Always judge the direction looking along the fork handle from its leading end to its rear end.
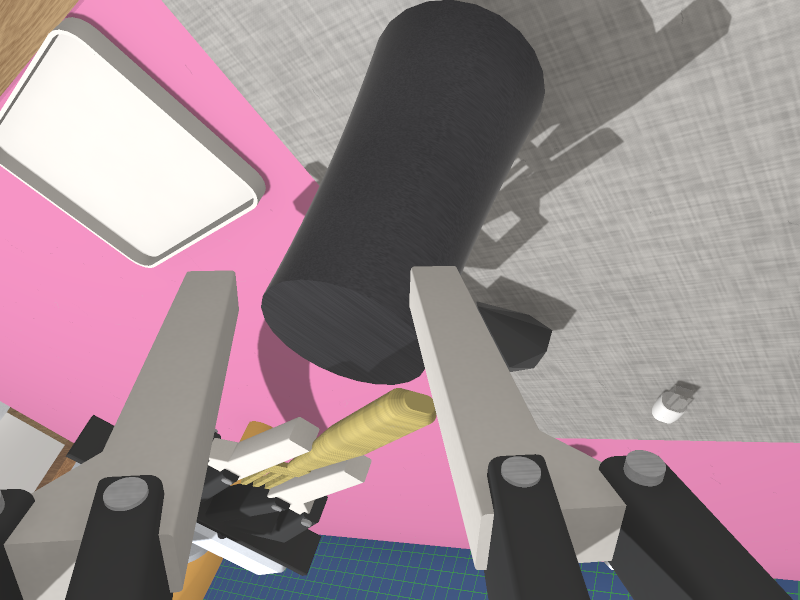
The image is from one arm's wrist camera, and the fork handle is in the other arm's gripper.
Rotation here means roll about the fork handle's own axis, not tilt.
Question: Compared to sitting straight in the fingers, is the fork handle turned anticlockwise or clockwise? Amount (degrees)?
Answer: 16 deg anticlockwise
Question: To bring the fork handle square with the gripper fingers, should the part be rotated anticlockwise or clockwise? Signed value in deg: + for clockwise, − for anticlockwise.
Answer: 16
